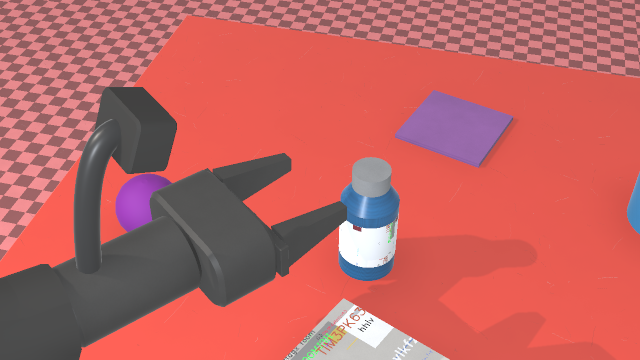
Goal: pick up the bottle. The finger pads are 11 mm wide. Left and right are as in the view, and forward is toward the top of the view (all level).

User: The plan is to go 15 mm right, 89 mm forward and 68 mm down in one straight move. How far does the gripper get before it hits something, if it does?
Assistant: About 58 mm
